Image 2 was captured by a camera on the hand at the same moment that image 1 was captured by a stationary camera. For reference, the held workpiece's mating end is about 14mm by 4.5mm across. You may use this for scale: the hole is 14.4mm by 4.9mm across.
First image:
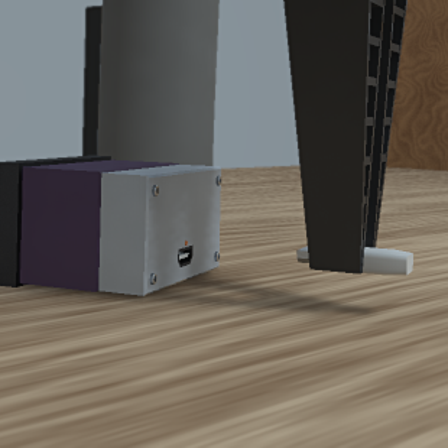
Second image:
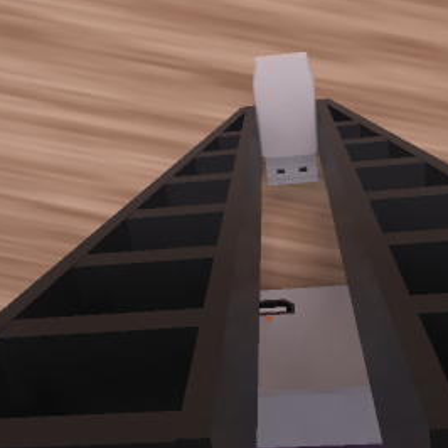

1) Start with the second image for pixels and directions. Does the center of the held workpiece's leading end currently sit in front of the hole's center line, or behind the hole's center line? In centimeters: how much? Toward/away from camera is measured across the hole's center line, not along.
0.7 cm in front
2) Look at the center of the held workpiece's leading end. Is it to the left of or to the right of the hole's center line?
right
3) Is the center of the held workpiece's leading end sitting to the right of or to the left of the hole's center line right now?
right
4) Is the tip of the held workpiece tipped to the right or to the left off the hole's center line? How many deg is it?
0°
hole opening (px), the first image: (185, 256)
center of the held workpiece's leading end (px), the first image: (301, 254)
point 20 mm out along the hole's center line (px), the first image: (236, 261)
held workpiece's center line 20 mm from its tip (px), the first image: (360, 259)
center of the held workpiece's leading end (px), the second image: (292, 180)
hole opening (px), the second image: (268, 307)
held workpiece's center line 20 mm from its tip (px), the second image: (286, 114)
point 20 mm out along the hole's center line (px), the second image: (262, 253)
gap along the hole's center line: 4.7 cm
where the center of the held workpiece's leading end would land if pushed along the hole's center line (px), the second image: (306, 318)
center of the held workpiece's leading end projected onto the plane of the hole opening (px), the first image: (175, 243)
